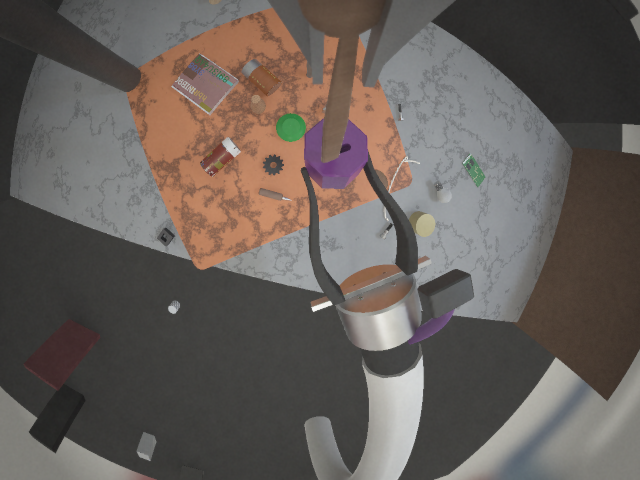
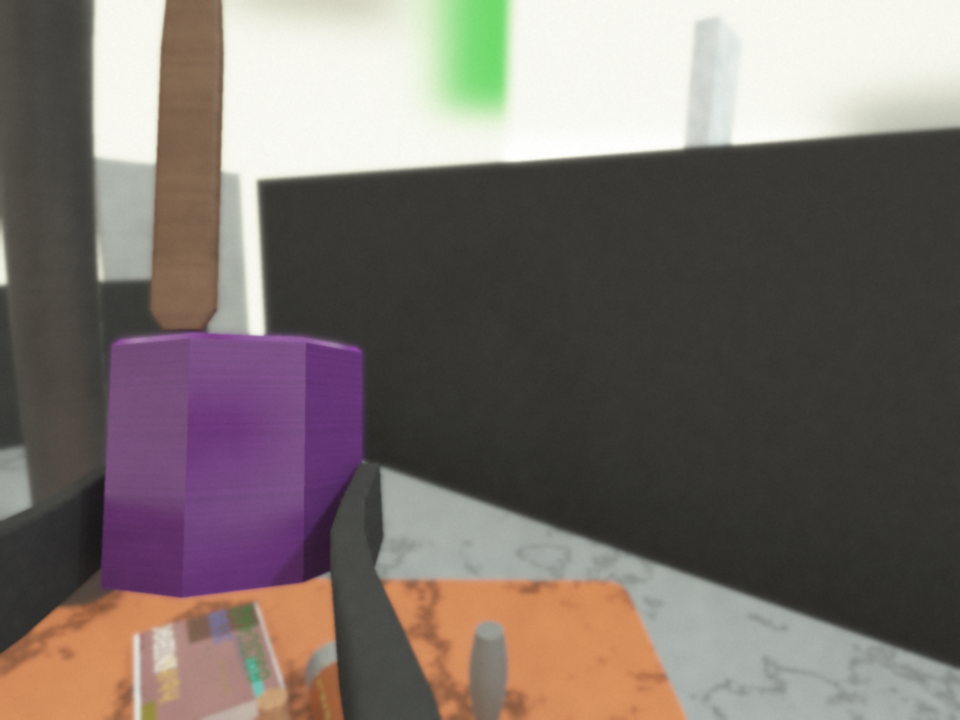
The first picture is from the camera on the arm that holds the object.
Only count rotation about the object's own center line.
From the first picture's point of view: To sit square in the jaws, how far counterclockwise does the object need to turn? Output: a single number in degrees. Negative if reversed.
-24
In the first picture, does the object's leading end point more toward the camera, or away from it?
away
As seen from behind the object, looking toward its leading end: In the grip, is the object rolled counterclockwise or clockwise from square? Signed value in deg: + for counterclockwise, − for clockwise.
24
